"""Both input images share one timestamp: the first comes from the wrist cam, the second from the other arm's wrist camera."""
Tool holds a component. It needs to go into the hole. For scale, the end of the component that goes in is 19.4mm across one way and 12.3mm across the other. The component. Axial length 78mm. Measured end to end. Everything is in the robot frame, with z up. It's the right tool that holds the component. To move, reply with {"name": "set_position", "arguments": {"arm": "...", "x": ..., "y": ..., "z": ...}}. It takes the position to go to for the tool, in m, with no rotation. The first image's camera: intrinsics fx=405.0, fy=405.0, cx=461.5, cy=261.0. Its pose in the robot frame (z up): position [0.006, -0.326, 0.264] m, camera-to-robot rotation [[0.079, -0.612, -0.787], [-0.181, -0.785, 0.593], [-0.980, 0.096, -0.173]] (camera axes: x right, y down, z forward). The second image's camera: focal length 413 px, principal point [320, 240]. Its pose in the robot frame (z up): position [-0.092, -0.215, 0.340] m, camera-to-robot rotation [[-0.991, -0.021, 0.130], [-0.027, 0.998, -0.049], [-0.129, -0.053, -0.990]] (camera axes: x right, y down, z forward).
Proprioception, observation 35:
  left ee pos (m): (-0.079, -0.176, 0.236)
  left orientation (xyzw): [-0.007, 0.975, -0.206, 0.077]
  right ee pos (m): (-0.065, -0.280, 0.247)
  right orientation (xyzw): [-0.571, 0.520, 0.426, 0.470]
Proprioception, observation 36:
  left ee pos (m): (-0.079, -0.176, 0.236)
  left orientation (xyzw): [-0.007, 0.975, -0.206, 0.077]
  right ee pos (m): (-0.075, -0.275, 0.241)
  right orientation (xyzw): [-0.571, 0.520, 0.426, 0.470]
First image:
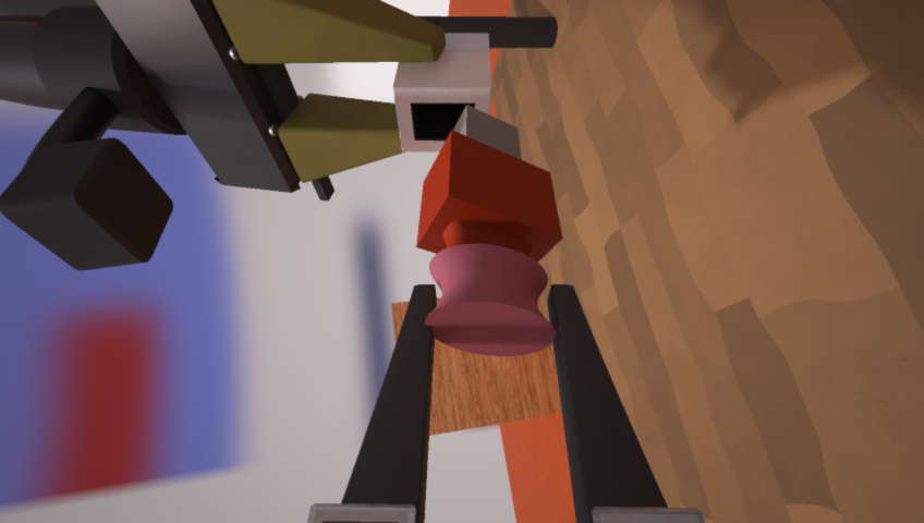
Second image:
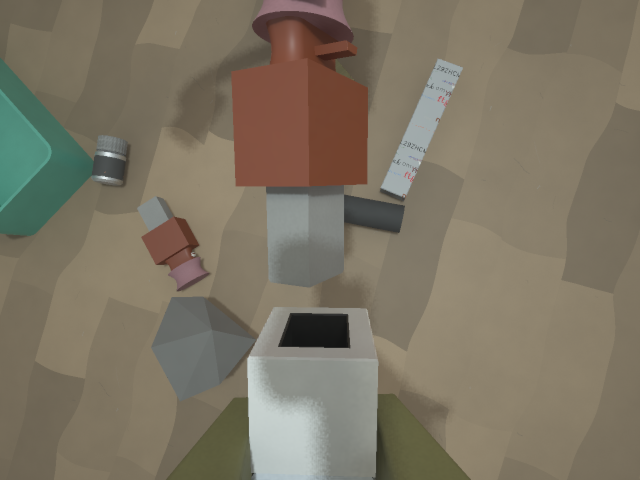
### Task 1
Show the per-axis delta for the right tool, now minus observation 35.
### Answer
(-0.010, 0.005, -0.006)
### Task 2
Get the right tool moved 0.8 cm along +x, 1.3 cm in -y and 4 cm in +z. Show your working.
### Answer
Now at (-0.075, -0.275, 0.241)
Move by (0.008, -0.013, 0.040)
x: -0.075 + 0.008 = -0.067
y: -0.275 - 0.013 = -0.288
z: 0.241 + 0.040 = 0.281
Answer: {"name": "set_position", "arguments": {"arm": "right", "x": -0.067, "y": -0.288, "z": 0.281}}
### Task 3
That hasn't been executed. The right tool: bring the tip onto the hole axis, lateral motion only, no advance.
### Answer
{"name": "set_position", "arguments": {"arm": "right", "x": -0.079, "y": -0.272, "z": 0.255}}
